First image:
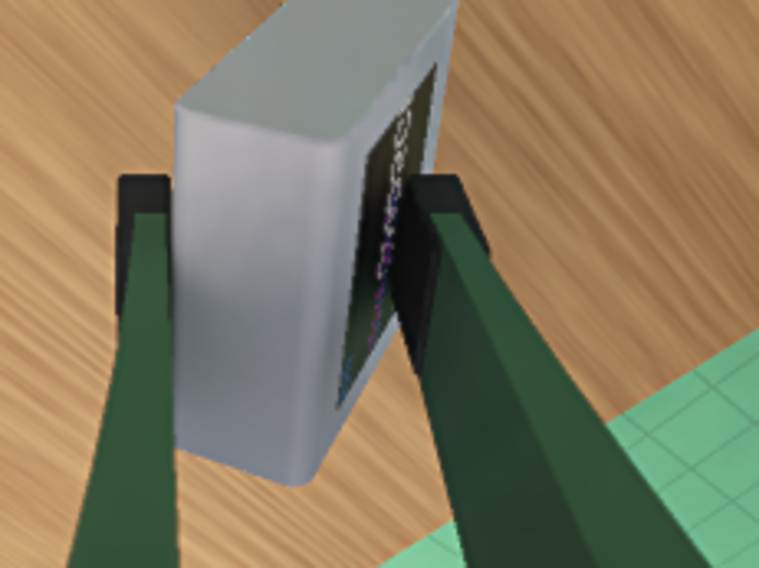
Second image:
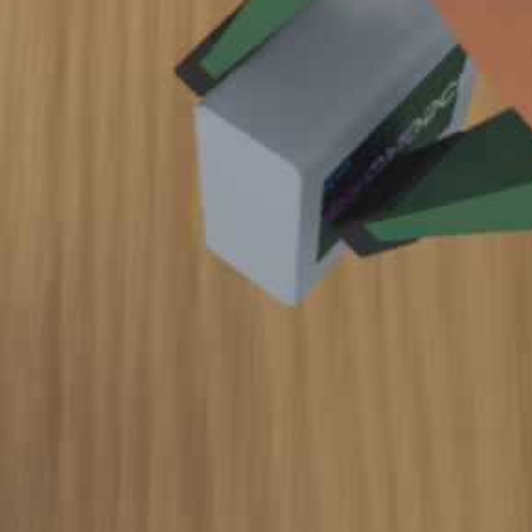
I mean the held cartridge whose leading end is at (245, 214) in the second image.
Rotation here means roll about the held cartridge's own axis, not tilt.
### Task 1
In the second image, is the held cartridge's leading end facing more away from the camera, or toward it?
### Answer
Toward
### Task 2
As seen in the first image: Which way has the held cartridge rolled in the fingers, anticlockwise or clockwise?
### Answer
Clockwise
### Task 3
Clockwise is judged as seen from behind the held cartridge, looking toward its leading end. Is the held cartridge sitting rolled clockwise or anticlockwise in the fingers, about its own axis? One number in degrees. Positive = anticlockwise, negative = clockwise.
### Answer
-27
